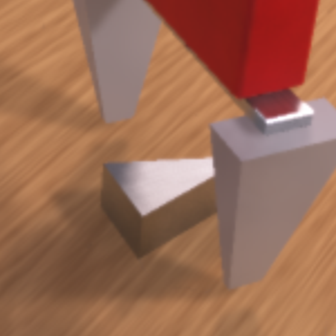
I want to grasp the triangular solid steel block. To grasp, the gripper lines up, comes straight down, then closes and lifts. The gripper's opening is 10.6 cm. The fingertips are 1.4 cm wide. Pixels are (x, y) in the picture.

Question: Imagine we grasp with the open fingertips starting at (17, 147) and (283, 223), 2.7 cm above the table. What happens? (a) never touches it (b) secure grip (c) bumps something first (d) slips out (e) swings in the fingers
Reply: a
